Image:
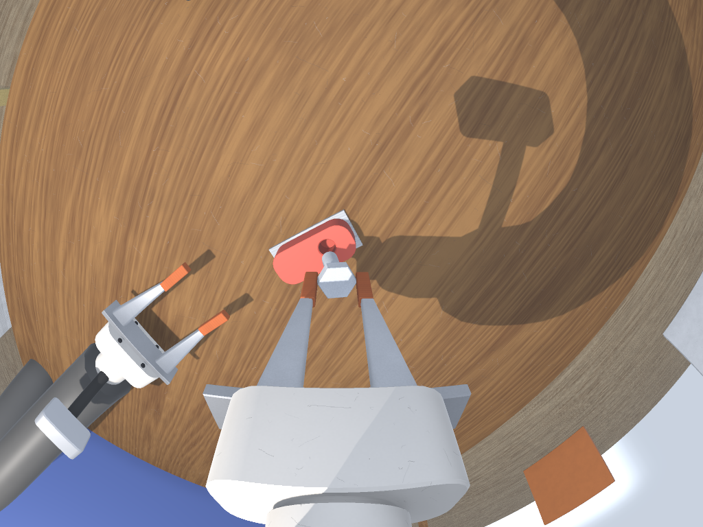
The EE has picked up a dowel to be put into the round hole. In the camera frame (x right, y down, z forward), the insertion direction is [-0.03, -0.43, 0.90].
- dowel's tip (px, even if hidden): x=329, y=257
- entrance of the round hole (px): x=327, y=247
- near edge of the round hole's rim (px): x=327, y=239
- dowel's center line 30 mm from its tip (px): x=335, y=276
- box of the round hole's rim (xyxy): [318, 239, 335, 255]
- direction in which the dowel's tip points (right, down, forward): [-0.19, -0.43, 0.88]
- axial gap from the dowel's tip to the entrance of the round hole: 9.0 mm
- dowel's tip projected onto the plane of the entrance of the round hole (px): x=329, y=252
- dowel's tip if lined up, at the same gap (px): x=326, y=252
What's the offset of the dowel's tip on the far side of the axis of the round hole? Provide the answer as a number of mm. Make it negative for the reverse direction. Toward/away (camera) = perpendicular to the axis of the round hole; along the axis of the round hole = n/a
4.1
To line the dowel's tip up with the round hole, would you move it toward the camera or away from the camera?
toward
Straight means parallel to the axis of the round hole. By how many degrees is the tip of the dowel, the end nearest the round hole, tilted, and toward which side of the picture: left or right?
9.5° to the left
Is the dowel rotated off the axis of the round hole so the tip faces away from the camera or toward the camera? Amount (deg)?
0.0°
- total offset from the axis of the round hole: 4.6 mm
